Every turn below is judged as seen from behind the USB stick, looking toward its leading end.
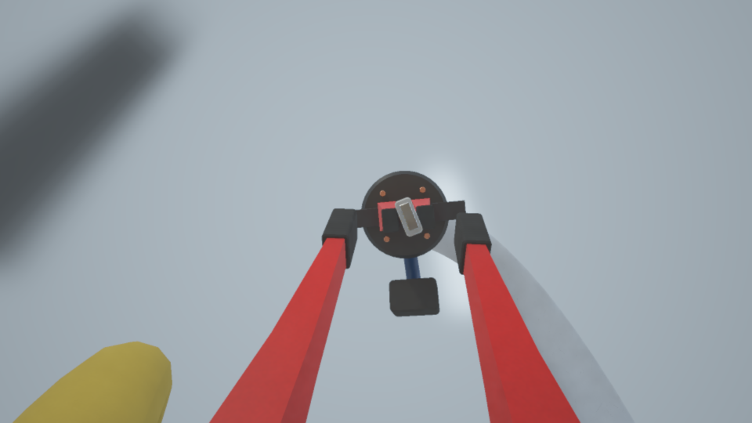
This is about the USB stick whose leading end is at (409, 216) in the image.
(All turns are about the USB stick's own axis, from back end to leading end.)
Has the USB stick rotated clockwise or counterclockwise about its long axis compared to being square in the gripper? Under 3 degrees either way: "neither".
clockwise
